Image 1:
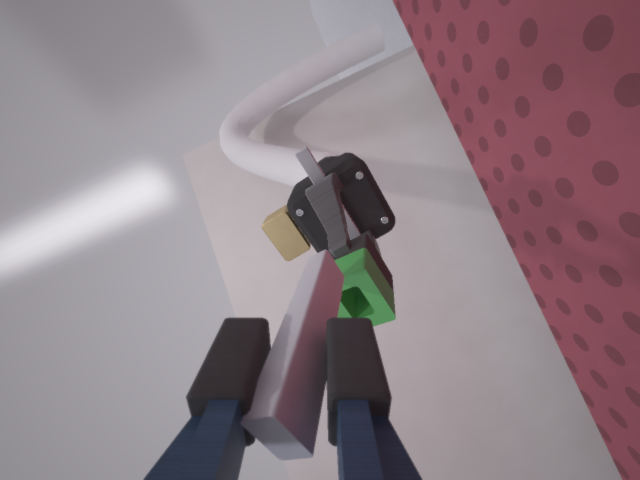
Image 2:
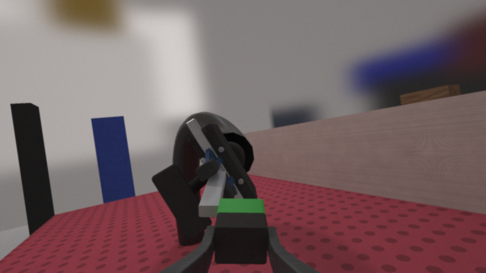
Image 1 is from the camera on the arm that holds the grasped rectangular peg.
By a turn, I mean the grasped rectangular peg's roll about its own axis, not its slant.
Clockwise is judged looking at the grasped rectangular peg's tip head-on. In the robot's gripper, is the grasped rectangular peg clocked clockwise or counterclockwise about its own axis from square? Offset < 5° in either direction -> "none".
Clockwise

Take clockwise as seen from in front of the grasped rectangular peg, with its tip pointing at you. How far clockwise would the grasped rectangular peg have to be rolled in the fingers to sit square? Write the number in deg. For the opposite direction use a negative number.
-32

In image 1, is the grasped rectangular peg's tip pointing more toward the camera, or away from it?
Away
